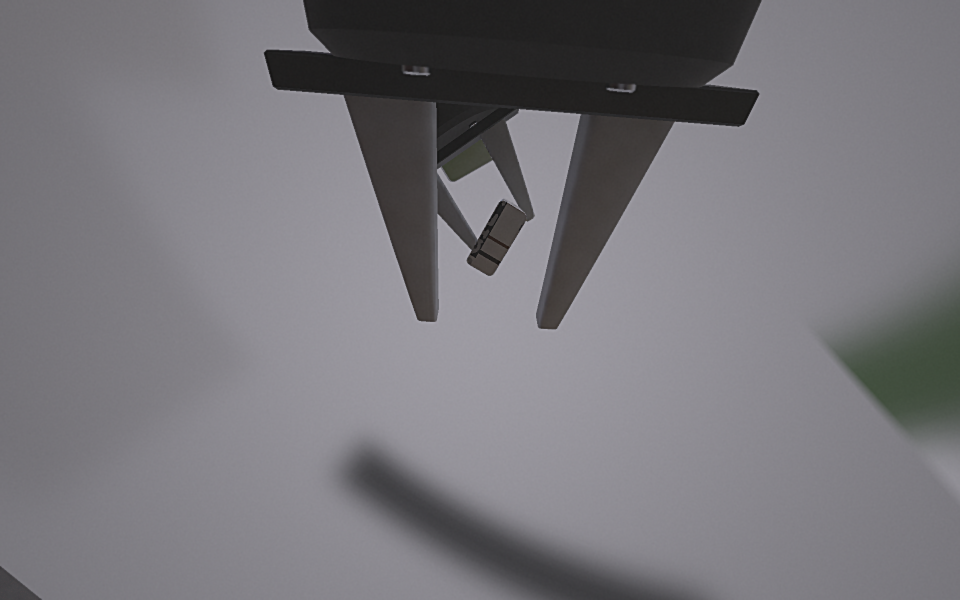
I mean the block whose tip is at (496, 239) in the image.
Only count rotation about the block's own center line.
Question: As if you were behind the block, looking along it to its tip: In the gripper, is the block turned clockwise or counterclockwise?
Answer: clockwise

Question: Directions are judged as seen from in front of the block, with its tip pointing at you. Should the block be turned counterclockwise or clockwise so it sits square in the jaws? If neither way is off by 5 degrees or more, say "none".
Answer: clockwise

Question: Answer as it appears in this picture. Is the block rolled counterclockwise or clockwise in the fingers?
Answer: counterclockwise

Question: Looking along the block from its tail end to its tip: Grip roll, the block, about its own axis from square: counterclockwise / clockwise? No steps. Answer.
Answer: clockwise
